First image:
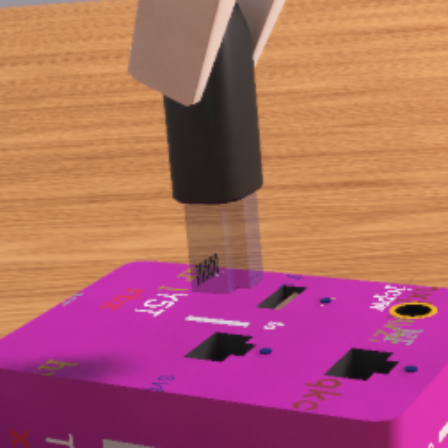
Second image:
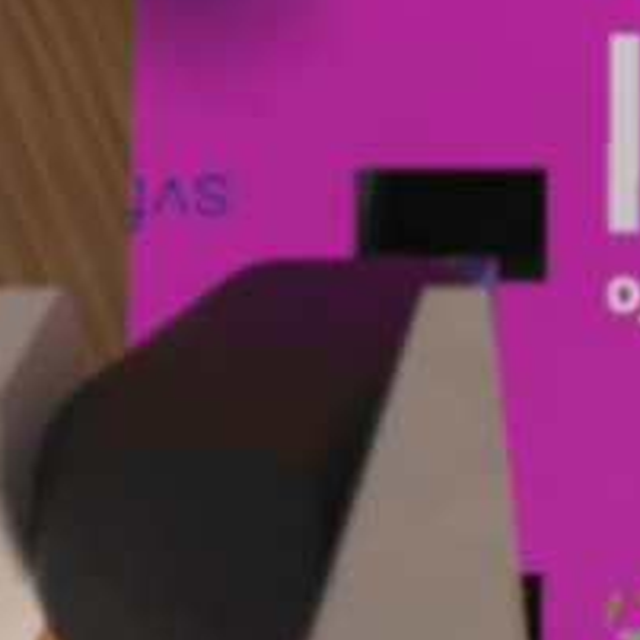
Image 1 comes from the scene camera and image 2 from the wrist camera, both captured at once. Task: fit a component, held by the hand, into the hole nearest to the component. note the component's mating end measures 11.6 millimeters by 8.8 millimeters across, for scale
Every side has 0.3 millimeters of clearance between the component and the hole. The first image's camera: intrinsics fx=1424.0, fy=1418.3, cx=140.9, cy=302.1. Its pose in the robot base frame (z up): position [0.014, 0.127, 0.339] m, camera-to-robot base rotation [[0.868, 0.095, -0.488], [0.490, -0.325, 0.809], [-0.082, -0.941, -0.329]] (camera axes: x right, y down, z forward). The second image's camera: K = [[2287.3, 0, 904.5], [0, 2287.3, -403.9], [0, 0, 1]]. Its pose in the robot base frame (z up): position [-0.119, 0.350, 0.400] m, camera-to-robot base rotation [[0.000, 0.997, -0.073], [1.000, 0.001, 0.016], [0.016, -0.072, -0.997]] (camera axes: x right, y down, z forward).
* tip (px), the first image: (226, 283)
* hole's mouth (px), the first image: (218, 346)
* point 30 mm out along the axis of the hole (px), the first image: (206, 172)
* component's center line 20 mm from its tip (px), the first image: (216, 163)
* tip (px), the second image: (395, 315)
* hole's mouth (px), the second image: (450, 225)
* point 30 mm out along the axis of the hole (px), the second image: (340, 347)
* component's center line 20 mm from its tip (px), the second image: (322, 398)
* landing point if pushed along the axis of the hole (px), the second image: (433, 270)
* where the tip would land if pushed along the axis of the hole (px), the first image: (230, 350)
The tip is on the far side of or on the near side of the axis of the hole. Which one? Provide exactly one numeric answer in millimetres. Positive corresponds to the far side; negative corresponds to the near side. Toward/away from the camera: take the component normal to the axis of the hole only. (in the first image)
-2.2
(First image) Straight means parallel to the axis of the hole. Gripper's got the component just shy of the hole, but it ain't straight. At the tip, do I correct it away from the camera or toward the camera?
Away
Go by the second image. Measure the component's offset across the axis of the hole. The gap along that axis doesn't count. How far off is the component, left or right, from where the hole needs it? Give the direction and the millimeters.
1.0 mm left
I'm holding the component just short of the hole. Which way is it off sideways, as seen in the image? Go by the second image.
Left.
